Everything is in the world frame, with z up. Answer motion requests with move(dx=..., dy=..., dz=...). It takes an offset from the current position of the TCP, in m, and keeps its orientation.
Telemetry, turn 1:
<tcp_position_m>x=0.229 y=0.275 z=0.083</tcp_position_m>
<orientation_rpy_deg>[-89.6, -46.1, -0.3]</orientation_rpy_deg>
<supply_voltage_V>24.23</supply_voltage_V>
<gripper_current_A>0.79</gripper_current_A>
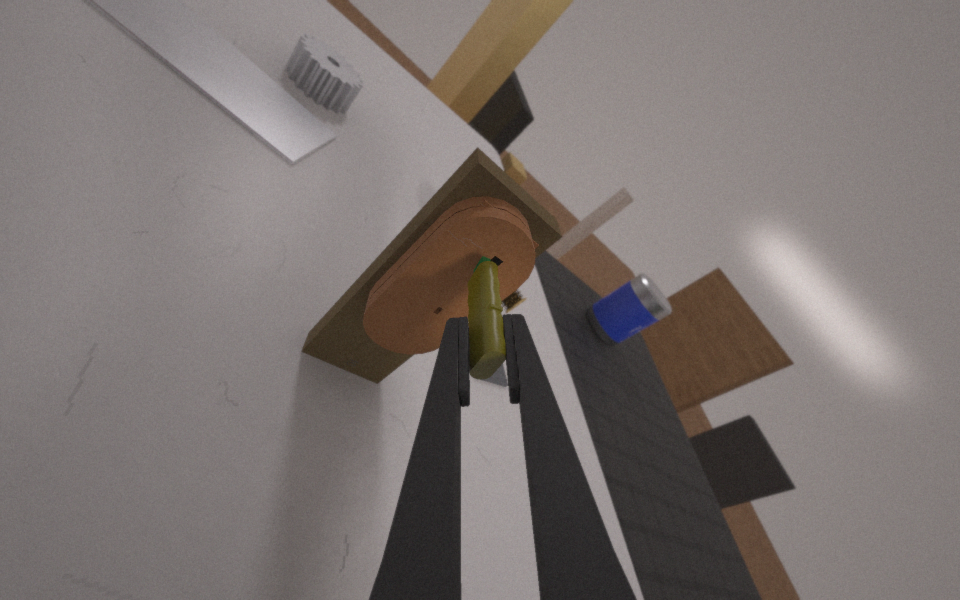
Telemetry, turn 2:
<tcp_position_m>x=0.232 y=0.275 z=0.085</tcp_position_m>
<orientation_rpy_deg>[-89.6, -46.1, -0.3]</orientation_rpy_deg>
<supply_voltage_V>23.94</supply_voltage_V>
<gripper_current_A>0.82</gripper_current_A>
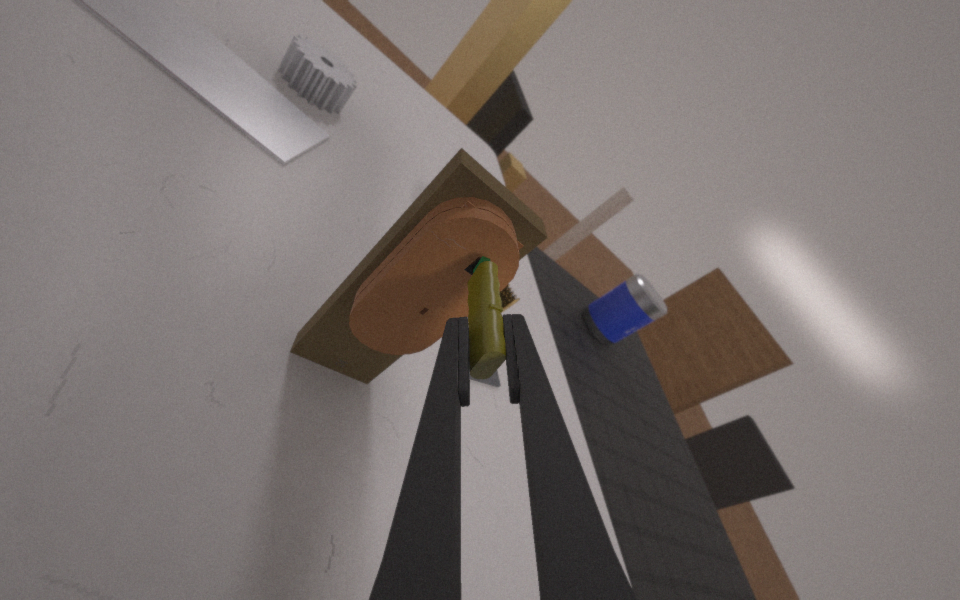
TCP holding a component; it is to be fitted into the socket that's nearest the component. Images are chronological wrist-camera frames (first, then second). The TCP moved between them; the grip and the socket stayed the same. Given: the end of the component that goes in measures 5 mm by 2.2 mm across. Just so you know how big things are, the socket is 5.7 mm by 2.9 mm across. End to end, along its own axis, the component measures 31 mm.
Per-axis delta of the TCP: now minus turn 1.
x=0.003 y=0.000 z=0.002
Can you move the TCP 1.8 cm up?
move(dx=0.000, dy=0.000, dz=0.018)
